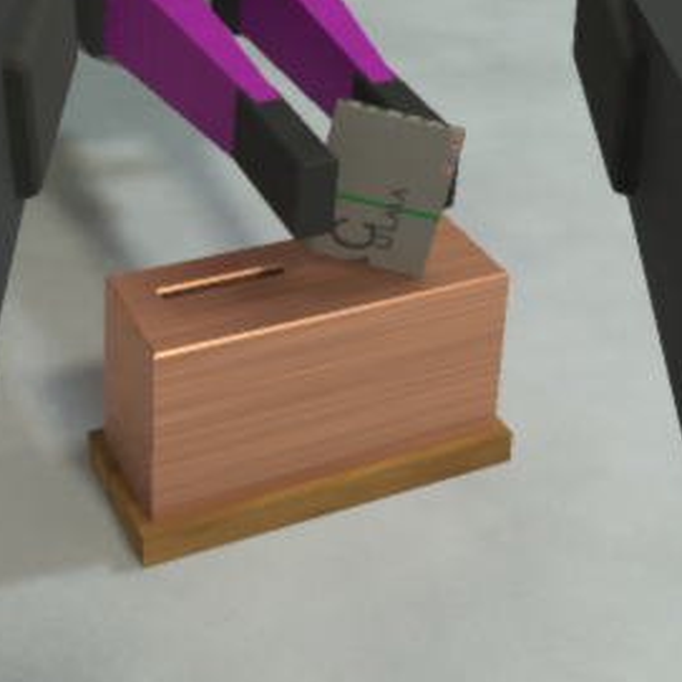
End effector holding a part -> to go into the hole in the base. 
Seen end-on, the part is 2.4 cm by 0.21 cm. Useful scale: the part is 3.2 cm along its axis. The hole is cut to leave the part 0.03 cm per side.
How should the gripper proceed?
Tilt the part's rear end 11 deg to the left and 3 deg away from the viewer, pivoting on its lower end. Turn it 29 deg anticlockwise, as seen from its rear end. Move the part 25.3 mm to the left and 5.3 mm toward the viewer. Then slide it straight in.
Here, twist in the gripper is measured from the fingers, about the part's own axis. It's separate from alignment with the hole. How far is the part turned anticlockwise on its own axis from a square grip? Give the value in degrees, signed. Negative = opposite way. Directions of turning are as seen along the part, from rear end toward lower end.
-29
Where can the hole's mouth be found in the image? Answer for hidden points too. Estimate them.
(224, 281)
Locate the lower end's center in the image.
(359, 260)
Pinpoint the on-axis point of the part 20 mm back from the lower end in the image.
(386, 170)
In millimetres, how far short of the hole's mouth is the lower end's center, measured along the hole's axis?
2.4 mm
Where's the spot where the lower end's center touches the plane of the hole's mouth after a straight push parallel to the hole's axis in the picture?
(359, 271)
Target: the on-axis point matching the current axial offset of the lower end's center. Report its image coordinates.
(224, 269)
